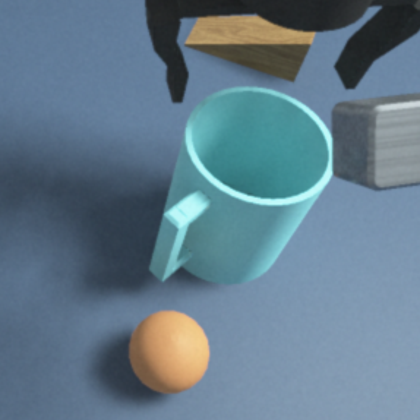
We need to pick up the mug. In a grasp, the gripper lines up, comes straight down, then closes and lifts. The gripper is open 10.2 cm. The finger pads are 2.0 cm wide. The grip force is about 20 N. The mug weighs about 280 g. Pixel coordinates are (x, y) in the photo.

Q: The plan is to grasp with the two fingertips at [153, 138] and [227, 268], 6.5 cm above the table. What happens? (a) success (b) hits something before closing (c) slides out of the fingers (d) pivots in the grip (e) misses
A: a
